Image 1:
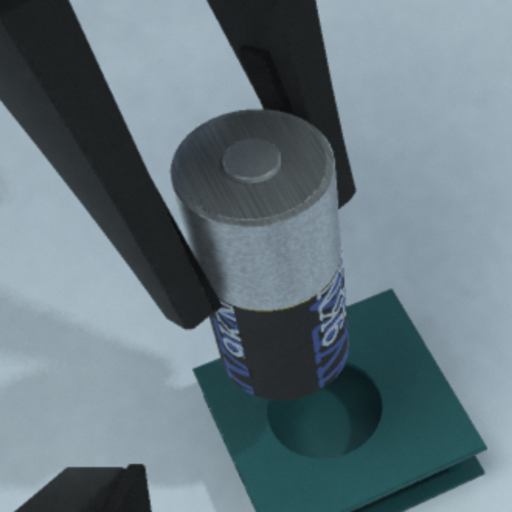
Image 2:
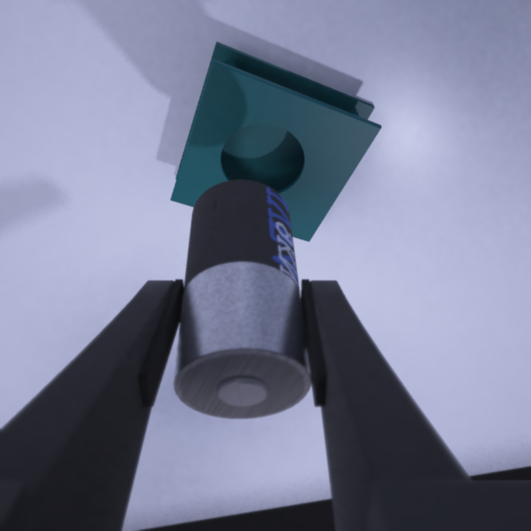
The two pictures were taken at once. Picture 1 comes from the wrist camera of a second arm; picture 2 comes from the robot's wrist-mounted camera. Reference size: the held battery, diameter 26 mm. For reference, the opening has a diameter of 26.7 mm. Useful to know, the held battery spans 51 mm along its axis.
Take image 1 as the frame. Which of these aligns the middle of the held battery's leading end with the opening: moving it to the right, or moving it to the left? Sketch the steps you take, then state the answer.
Tip at [285, 347], opening at [325, 407]
Gap along the axis ≈ 30.0 mm
Pushed straight in, it lands at [302, 419]
Its miss has a component of 24.2 px to the left
Scale that way ≈ 4.36 px/mm
Offset = 24.2 / 4.36 = 5.6 mm
Answer: Right
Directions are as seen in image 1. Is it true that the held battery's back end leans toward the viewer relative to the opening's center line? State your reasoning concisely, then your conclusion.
If it were straight, the held battery would be seen about 34° from end-on
It's seen about 36° from end-on
Its back end leans 36 - 34 = 2° away from the viewer, so its tip points toward the viewer
Answer: No
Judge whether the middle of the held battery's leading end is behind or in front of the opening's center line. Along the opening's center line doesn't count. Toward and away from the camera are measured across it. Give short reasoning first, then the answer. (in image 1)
Image 1: tip at [285, 347], opening at [325, 407]
Image 2: tip at [241, 219], opening at [262, 162]
Let g be the gap along the axis, d the offset away from image 1's camera, and s the offset to the right in image 1
s ≈ -5.5 mm
In image 1 it looks 13.5 mm out along the axis: 0.51 g + 0.86 d + 0.02 s = 13.5
In image 2 it looks 14.9 mm out along the axis: 0.54 g - 0.7 d + 0.47 s = 14.9
Solving: g = 29.9 mm, d = -1.9 mm
Answer: In front
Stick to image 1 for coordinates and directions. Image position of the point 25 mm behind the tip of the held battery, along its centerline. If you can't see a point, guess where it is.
[270, 266]
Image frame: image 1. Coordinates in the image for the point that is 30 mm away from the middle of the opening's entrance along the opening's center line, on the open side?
[310, 334]
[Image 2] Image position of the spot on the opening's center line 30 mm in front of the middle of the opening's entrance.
[262, 223]
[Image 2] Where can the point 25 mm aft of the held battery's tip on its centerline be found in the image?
[241, 289]
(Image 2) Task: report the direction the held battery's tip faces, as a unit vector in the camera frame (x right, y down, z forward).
[-0.05, -0.71, 0.70]
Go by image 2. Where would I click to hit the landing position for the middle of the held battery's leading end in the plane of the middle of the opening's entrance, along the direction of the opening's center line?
[244, 157]
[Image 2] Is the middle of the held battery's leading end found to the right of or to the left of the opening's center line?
Left
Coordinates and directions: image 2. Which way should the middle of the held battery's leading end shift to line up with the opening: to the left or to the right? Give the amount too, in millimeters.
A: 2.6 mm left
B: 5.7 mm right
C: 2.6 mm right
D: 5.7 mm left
B
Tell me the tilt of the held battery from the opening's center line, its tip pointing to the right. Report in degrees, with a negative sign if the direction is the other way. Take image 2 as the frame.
-3
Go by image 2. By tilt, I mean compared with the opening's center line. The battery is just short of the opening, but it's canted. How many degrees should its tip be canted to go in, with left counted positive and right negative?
-3°
